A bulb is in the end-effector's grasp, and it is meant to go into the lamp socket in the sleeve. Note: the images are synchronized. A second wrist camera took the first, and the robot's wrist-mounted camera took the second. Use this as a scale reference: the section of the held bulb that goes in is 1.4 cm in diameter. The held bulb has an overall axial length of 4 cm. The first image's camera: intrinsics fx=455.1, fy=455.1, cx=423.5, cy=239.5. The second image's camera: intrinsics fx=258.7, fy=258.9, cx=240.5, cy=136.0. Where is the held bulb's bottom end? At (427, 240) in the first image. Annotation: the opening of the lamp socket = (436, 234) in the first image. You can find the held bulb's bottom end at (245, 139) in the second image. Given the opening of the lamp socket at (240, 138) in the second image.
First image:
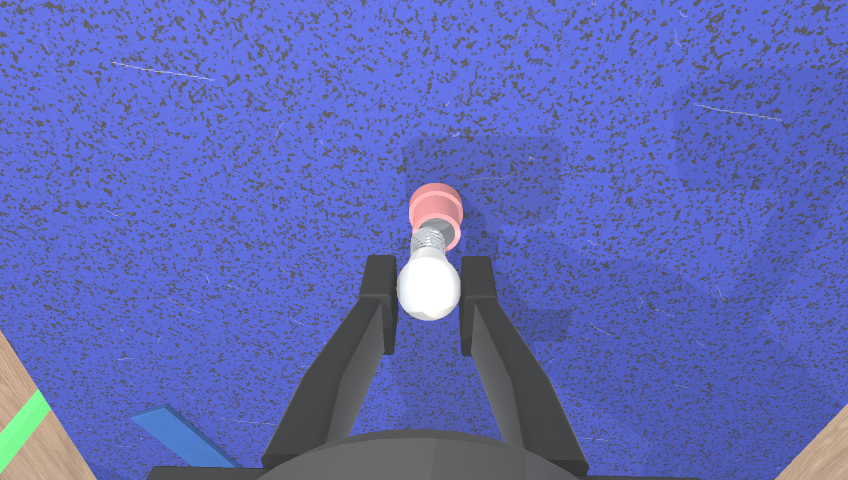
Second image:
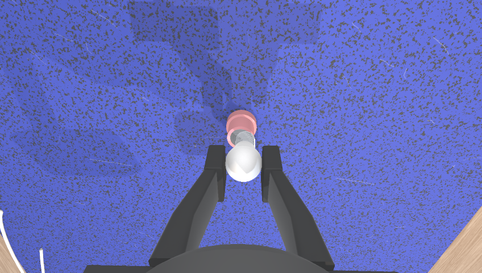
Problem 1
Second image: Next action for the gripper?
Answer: Shift the bulb 4 mm to the left and 1 mm away from the viewer. Then slide it straight in.
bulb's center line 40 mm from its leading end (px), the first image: (429, 310)
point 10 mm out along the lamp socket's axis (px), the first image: (436, 248)
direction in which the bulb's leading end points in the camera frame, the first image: [-0.01, -0.59, 0.81]
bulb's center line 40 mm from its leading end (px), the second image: (242, 174)
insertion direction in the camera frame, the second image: [0.04, -0.53, 0.85]
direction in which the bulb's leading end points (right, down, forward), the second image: [0.05, -0.51, 0.86]
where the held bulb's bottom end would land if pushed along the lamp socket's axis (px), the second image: (245, 136)
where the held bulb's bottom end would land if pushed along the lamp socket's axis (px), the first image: (427, 236)
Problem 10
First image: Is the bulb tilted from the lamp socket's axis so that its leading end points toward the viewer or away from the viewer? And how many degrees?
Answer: toward, 1 degree
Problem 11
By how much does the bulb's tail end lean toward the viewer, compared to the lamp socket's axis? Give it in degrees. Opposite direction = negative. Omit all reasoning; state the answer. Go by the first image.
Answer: -1
